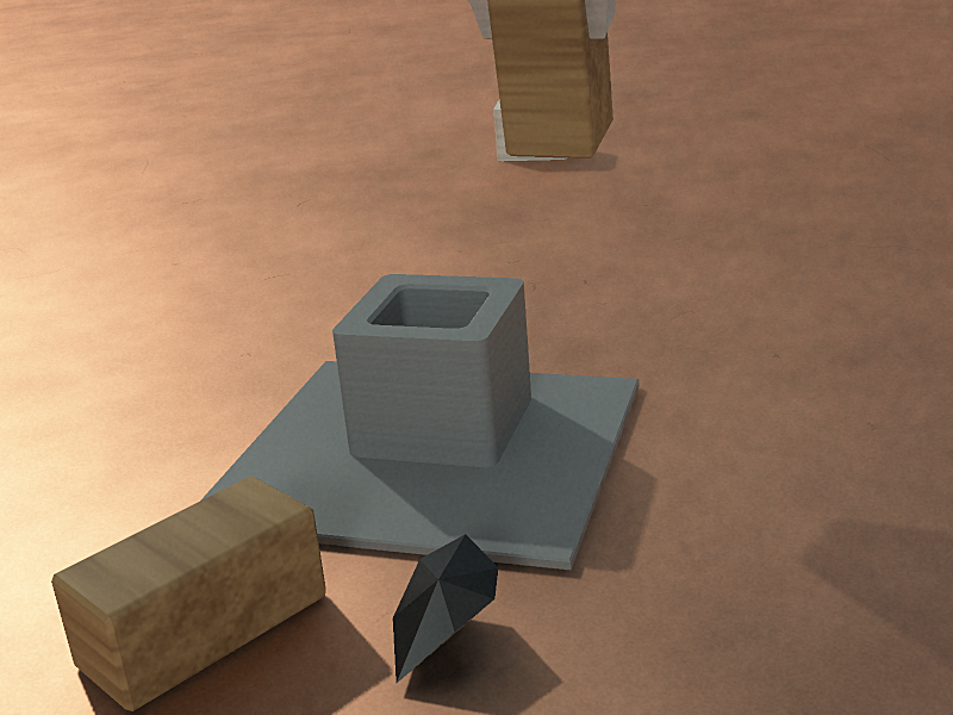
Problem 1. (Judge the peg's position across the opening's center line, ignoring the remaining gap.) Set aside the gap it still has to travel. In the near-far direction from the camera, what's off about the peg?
It's too far from the camera.
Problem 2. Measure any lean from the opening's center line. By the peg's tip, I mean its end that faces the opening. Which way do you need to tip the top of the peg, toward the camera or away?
away
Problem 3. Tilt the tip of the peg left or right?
Left
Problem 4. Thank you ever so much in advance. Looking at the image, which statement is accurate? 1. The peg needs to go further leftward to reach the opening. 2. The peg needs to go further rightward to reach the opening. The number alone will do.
1
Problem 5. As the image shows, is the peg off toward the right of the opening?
Yes
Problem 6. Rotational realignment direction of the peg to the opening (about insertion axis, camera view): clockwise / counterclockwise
counterclockwise
